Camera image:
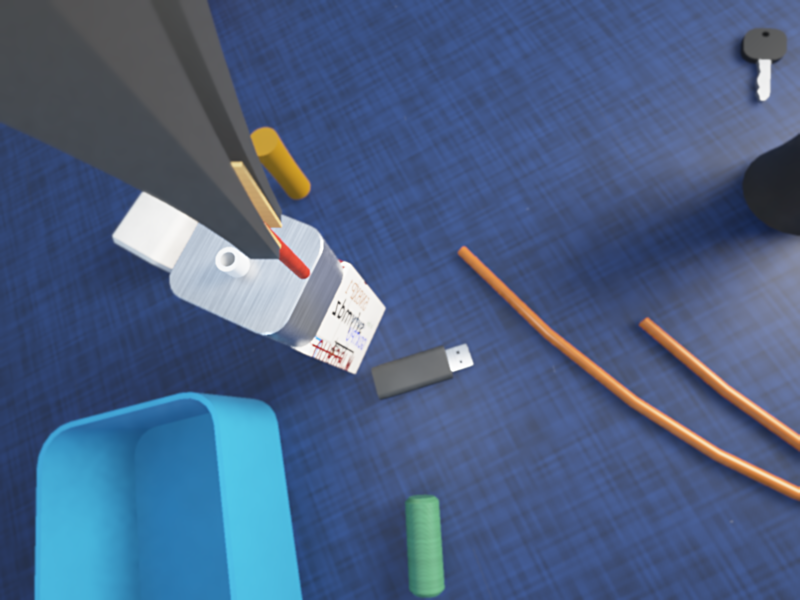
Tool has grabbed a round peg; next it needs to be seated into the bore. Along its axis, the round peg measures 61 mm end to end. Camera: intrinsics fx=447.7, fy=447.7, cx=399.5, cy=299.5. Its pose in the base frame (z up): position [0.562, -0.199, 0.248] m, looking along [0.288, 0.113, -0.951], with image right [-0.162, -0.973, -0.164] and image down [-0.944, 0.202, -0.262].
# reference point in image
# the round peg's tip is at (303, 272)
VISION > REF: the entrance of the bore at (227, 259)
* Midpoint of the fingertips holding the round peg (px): (267, 236)
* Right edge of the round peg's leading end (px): (310, 272)
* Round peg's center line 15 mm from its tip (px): (288, 257)
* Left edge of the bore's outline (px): (219, 259)
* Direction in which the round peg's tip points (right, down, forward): [0.09, 0.23, 0.97]

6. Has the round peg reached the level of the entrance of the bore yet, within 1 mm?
Yes
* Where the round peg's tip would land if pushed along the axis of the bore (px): (303, 273)
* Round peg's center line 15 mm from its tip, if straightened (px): (288, 257)

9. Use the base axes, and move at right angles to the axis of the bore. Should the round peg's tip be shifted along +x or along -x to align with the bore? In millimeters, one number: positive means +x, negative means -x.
10

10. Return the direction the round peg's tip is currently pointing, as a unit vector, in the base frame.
[0.05, 0.07, -1.00]

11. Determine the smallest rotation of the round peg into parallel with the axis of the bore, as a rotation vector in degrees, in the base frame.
[0, 0, 0]

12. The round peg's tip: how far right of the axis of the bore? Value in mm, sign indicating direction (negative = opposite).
26

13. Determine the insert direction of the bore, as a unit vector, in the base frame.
[0.05, 0.07, -1.00]

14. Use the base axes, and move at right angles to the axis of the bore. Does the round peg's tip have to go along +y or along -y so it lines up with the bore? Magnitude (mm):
25 mm +y

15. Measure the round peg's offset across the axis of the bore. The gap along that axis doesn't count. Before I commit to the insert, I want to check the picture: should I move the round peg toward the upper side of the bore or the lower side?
Move it toward the upper side in the picture.

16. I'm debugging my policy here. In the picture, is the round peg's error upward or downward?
Downward
